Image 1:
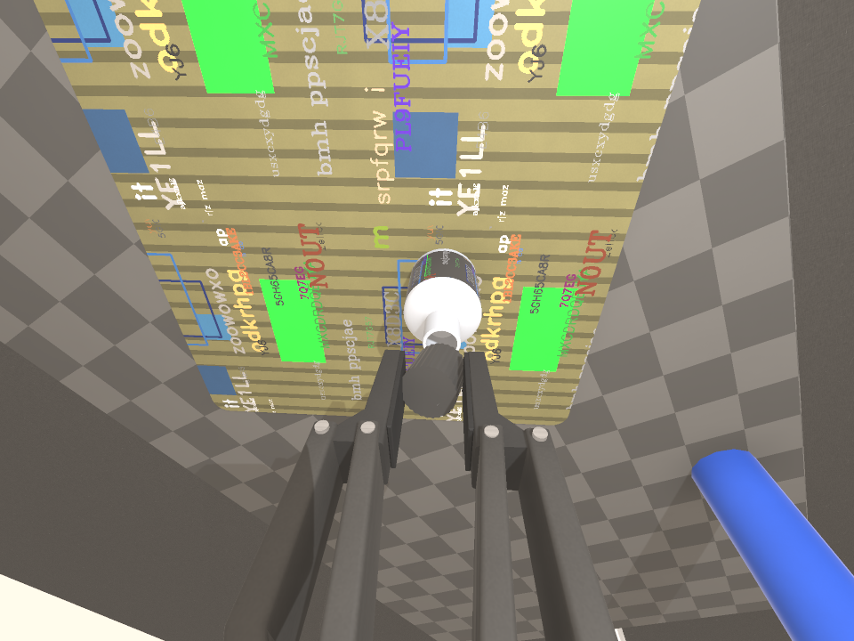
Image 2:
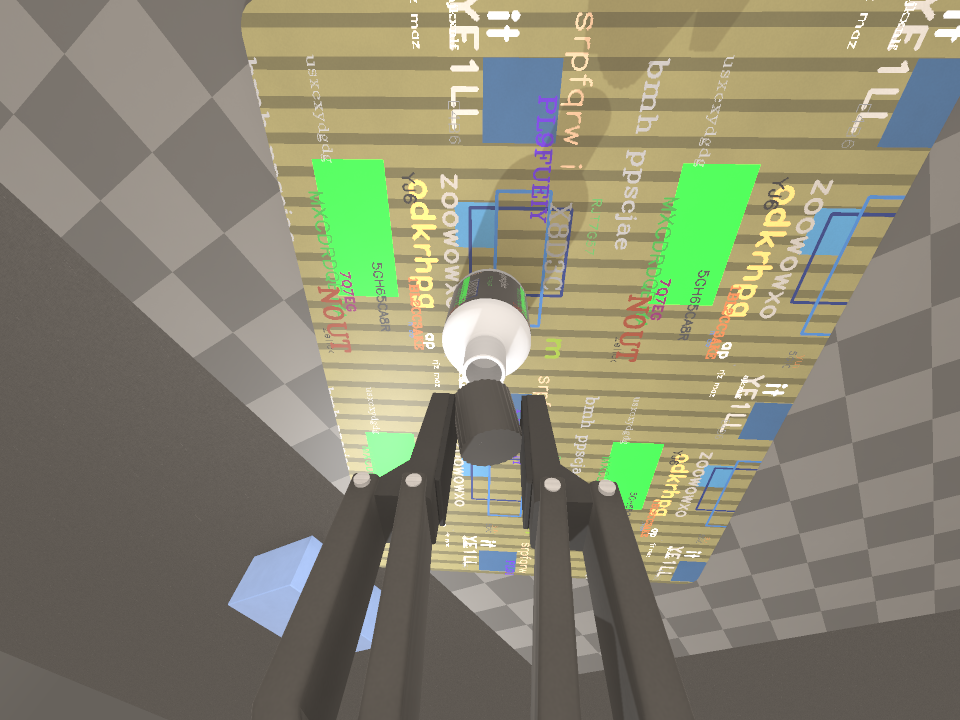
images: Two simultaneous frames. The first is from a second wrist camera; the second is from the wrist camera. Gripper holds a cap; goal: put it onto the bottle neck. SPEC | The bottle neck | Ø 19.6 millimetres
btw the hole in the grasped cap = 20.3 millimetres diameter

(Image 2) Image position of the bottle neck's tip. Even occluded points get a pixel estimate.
x=483, y=373
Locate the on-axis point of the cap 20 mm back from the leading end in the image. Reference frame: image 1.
x=430, y=388
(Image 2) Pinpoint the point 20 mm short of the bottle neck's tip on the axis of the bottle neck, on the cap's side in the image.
x=481, y=401
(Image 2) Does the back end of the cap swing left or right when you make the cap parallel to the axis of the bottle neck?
Left
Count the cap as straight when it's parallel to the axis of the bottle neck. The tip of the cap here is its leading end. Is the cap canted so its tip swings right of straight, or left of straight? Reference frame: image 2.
Left
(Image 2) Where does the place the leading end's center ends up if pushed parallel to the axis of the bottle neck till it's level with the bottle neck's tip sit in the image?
x=483, y=373
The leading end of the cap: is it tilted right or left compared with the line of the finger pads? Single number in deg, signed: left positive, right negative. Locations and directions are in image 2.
13
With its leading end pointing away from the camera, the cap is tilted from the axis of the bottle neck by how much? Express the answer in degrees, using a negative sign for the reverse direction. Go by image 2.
-12
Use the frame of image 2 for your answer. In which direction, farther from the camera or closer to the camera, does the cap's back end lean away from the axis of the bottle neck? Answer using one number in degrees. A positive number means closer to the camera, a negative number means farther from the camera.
-12
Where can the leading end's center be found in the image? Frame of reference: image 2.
x=481, y=399
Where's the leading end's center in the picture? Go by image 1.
x=441, y=366
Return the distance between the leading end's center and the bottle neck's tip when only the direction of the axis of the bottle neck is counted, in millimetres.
18.1 mm
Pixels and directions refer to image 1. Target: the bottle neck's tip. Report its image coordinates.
x=441, y=343
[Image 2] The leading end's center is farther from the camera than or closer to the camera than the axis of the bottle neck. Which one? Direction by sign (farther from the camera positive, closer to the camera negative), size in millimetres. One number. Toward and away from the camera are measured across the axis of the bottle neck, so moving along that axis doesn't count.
0.1
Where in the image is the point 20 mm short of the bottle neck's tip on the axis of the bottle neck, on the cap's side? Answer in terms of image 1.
x=440, y=369
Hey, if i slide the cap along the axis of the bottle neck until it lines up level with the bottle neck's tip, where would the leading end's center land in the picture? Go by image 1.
x=441, y=343
